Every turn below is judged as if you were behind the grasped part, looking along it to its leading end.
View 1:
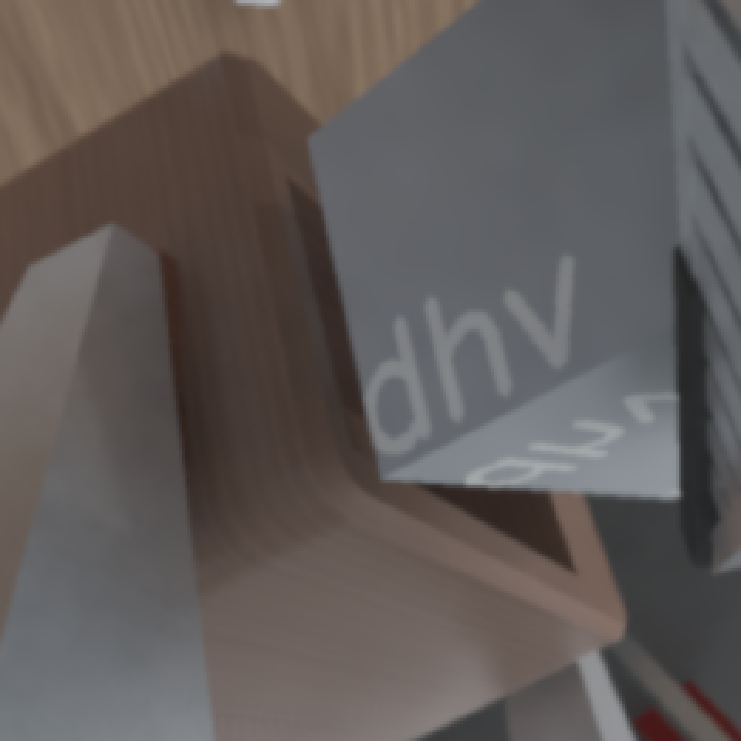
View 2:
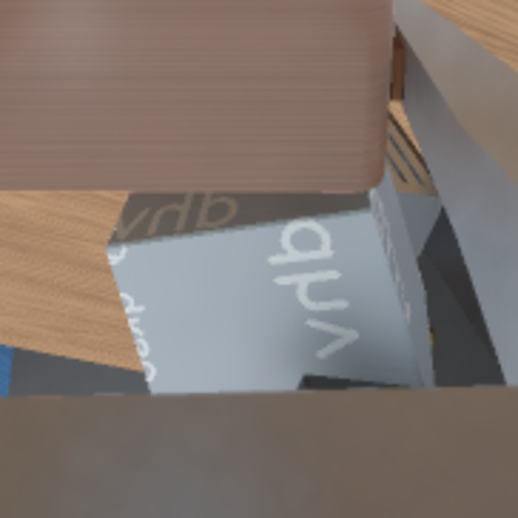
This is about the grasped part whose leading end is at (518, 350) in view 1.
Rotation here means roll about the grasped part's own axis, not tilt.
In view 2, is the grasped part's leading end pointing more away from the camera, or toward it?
toward
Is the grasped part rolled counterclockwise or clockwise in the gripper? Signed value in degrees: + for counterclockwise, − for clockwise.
22
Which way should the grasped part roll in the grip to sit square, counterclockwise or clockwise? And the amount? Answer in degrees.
22° clockwise
